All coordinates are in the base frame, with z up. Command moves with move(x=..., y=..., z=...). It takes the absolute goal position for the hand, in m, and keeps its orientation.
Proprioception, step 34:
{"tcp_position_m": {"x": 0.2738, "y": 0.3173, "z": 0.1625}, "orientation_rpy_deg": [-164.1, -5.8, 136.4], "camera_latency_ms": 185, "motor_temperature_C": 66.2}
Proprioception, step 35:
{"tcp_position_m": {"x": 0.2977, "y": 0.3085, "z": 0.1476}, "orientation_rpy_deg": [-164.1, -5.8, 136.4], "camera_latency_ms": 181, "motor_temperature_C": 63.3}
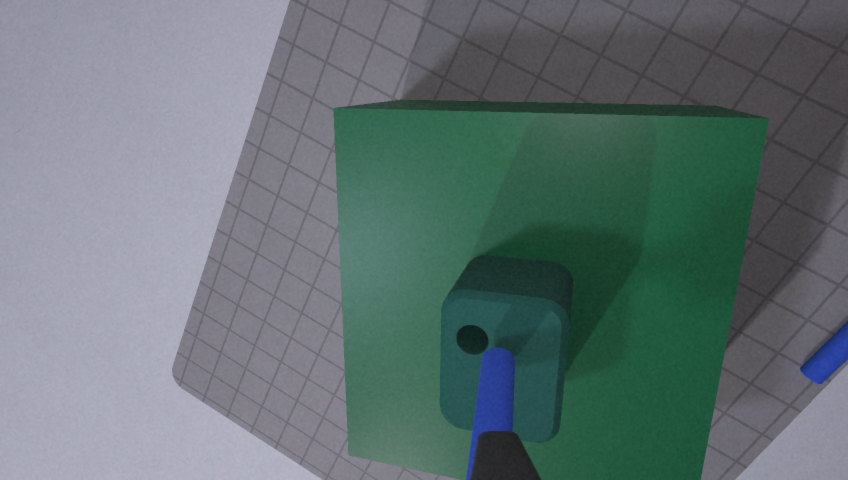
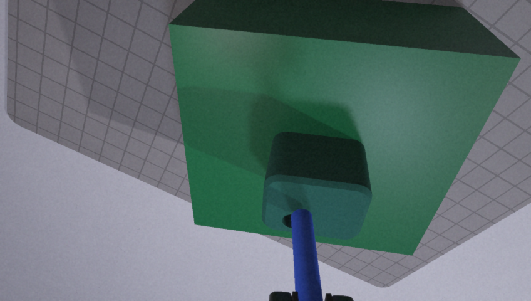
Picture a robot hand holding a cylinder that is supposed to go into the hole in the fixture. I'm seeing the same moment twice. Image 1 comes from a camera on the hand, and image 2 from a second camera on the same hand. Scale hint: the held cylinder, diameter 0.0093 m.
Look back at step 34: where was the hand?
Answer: {"x": 0.2738, "y": 0.3173, "z": 0.1625}

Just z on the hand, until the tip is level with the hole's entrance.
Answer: move(x=0.2977, y=0.3085, z=0.1446)

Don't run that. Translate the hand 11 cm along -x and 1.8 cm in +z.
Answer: move(x=0.1877, y=0.3085, z=0.1656)
